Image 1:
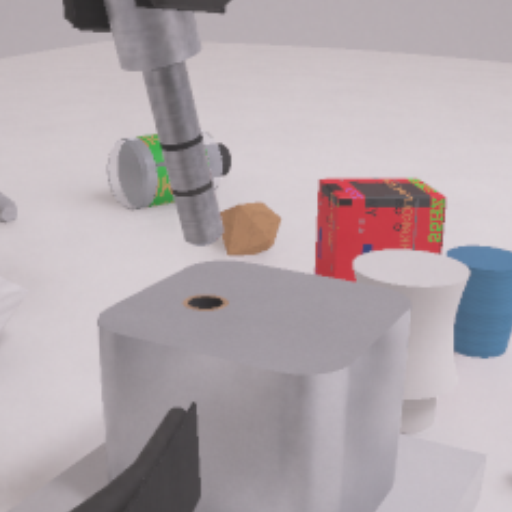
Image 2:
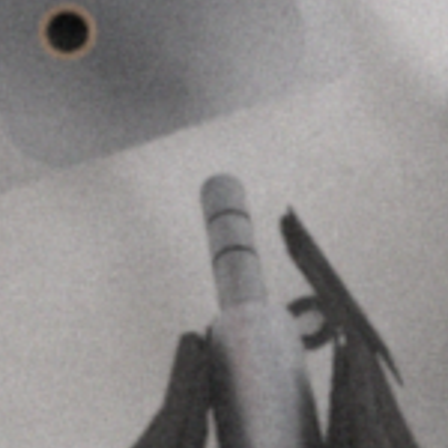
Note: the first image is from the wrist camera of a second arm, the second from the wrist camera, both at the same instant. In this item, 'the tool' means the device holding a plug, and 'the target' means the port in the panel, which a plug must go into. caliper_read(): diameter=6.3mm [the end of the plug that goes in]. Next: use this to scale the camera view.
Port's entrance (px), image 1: (205, 302)
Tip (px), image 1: (205, 239)
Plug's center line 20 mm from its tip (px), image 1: (176, 120)
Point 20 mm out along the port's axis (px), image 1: (205, 201)
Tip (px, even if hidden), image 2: (220, 187)
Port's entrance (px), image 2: (67, 32)
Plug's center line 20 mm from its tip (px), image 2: (239, 281)
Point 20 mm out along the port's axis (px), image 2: (68, 63)
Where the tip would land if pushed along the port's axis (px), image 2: (201, 140)
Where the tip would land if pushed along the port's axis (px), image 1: (205, 362)
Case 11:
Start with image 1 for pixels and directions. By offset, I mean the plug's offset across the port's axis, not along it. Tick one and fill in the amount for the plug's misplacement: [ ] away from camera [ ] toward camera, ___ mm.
Toward camera, 28.0 mm
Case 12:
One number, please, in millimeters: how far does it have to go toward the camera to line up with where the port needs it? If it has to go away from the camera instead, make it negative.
-28.0 mm
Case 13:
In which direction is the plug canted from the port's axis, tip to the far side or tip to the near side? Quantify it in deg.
10 degrees to the far side
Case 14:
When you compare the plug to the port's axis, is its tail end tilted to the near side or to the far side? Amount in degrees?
10 degrees to the near side
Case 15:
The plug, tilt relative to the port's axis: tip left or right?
Right
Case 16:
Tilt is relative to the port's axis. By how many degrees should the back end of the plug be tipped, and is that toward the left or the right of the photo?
12°, toward the right.
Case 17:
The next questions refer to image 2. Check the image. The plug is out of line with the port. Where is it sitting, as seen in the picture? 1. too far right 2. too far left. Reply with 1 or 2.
1
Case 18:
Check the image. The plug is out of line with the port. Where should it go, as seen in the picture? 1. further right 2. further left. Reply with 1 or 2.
2
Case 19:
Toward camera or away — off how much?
22.8 mm away from the camera.
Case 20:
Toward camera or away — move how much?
22.8 mm toward the camera.
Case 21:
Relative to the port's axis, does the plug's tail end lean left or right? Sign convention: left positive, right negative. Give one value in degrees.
4
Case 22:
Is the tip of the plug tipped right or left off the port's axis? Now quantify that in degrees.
4 degrees right
